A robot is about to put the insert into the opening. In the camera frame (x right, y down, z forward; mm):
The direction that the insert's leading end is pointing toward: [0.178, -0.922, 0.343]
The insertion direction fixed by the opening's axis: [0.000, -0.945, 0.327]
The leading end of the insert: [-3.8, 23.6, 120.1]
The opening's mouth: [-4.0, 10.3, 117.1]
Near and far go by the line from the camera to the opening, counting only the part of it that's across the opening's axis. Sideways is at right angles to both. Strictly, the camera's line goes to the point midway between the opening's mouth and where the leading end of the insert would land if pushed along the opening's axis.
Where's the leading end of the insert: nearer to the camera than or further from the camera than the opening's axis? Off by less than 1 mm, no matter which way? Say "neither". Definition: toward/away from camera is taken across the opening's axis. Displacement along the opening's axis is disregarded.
further

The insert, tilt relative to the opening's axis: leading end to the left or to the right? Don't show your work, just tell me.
right

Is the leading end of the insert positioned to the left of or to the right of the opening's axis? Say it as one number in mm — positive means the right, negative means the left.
0.5

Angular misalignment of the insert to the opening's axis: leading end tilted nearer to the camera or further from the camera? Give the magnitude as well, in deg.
1° further
